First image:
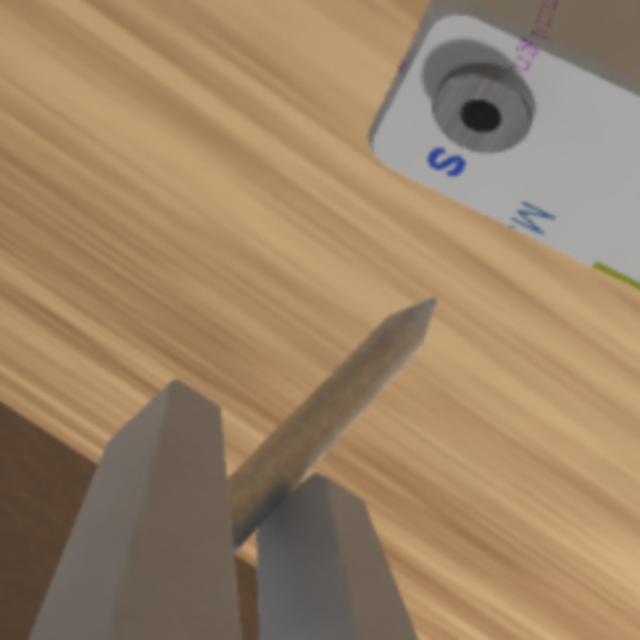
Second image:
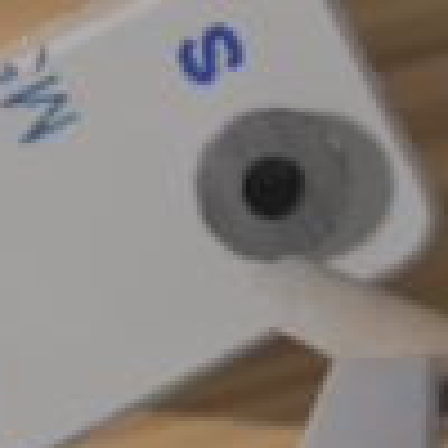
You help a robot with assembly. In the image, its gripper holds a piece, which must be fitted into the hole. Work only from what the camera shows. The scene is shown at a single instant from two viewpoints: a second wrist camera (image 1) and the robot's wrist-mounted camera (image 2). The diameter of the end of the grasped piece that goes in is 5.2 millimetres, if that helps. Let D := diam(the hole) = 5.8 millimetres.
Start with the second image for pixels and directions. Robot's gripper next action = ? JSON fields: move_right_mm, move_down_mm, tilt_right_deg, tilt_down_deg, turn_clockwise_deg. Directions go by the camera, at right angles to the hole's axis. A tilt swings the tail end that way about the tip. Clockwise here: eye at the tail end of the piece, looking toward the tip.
{"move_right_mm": 2.5, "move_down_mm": -0.5, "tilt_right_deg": -18, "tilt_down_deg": 1, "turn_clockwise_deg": 0}
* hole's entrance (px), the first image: (480, 116)
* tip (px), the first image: (434, 300)
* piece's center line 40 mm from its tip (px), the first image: (237, 508)
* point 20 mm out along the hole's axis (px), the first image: (445, 211)
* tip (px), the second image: (256, 274)
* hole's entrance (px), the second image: (273, 187)
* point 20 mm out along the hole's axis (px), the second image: (283, 230)
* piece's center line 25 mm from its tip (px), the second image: (398, 343)
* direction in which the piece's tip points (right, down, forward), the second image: [-0.48, -0.02, 0.88]
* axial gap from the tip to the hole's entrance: 34 mm
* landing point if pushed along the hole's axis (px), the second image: (245, 194)
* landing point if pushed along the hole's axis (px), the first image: (495, 127)
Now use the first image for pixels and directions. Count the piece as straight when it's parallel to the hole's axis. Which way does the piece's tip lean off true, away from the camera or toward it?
Away
